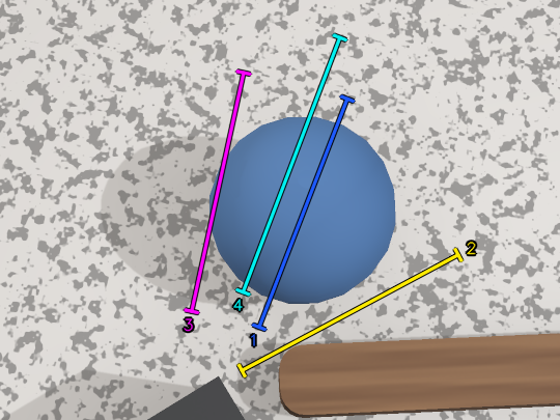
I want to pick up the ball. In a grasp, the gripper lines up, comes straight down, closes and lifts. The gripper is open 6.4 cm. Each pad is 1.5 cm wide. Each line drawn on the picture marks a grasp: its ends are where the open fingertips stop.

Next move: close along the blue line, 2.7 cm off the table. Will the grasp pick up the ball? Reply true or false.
true
